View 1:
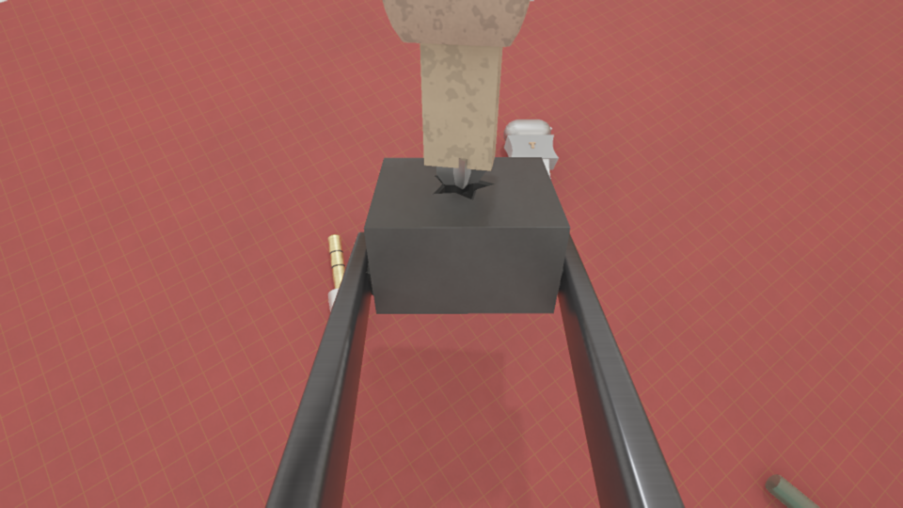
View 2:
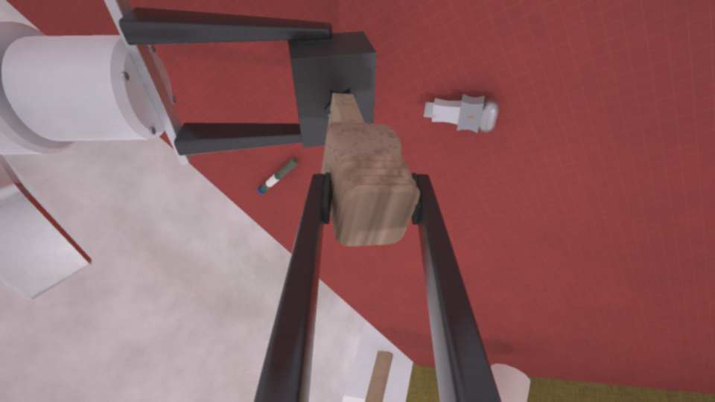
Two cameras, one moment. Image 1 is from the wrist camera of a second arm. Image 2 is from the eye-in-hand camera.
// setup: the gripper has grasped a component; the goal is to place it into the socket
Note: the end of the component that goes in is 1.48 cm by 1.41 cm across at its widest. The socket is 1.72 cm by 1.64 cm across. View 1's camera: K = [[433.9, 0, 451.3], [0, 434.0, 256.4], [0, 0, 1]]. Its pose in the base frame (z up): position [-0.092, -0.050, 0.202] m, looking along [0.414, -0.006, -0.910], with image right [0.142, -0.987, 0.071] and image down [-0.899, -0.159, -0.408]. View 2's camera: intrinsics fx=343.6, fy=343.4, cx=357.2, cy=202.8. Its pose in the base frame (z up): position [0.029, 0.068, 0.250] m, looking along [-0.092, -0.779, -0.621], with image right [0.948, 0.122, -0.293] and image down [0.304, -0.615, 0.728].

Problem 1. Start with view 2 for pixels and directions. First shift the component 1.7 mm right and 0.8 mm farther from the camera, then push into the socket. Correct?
No. Roll the component 11° counterclockwise, as seen from its rear end. Then make that move, and guide it straight in.
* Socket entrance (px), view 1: [461, 184]
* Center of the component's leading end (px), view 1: [460, 181]
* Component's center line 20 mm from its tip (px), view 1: [461, 115]
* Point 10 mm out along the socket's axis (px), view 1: [461, 153]
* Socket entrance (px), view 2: [340, 102]
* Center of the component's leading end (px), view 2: [338, 103]
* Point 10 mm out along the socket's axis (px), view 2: [343, 111]
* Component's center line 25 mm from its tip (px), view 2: [346, 128]
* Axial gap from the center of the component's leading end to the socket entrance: 2.0 mm
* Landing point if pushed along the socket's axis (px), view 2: [337, 101]
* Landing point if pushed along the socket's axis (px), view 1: [460, 186]
